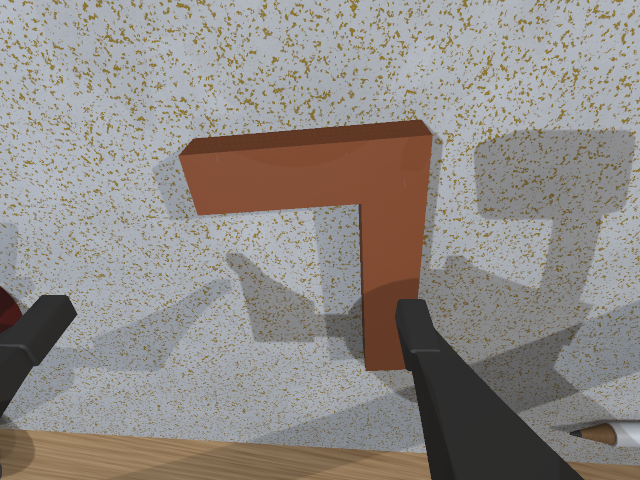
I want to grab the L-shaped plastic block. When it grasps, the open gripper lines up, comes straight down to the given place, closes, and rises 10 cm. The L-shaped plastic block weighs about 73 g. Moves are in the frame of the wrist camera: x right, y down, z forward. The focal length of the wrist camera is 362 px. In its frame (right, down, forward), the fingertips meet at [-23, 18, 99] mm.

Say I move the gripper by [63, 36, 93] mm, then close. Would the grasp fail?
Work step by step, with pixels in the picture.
Open fingertips: [311, 341] and [477, 343]
Their height above the table: 10 mm
Way in: clear.
The fingers overlap it by 8 mm from their tips.
Width at the pads: 24 mm
Once gripped, the pads press on it about 5° from head-on.
Weight: about 73 g
Center of mass: [355, 239], 68 mm horizontally from the middle of where it's gripped
The pads can hold that.
Answer: No

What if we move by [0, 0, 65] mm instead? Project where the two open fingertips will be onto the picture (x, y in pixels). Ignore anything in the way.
[172, 278] and [365, 281]
